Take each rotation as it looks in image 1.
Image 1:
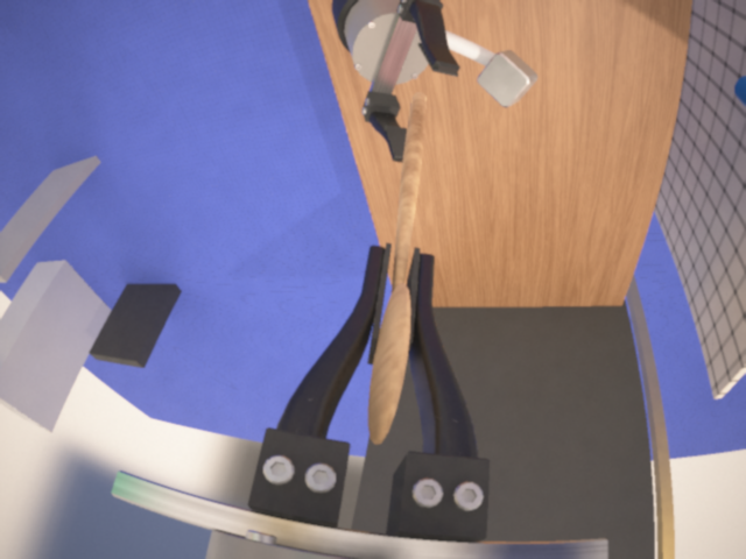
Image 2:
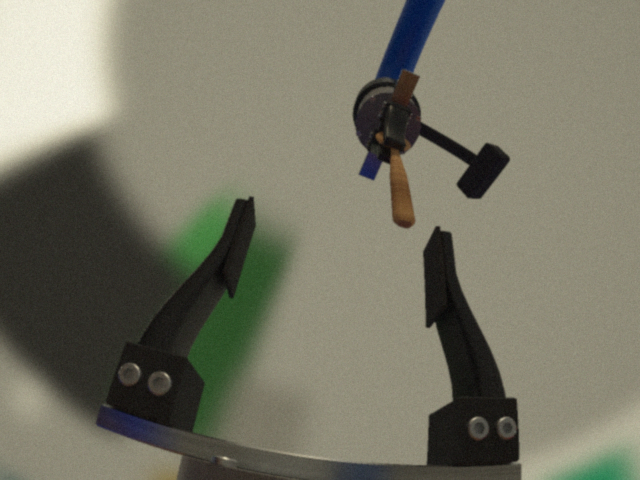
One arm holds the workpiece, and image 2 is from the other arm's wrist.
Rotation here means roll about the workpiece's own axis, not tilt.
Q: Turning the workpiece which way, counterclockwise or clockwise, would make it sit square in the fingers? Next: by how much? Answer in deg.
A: 8 degrees counterclockwise
